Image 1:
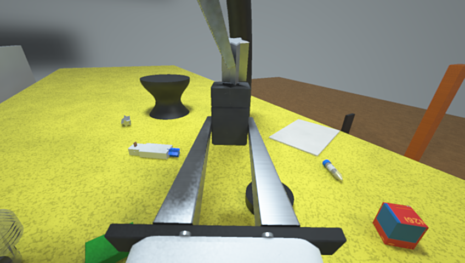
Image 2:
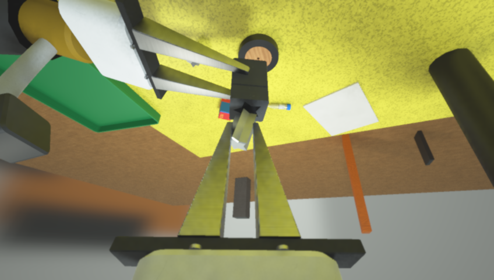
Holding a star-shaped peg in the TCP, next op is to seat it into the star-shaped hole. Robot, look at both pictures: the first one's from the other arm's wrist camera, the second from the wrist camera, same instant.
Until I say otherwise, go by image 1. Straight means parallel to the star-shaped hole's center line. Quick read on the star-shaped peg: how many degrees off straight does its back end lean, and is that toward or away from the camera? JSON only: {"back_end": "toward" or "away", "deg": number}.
{"back_end": "toward", "deg": 17}
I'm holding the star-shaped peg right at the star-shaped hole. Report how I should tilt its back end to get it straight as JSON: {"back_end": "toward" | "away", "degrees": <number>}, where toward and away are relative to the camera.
{"back_end": "away", "degrees": 17}
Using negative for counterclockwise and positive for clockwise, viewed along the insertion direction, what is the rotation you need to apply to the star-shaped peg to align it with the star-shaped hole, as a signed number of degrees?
+7°
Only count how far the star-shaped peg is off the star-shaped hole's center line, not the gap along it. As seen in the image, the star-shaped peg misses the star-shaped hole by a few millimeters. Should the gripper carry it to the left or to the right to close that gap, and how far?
To the left, 2.1 mm
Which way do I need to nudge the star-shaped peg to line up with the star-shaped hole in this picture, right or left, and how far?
Left, 2.1 mm
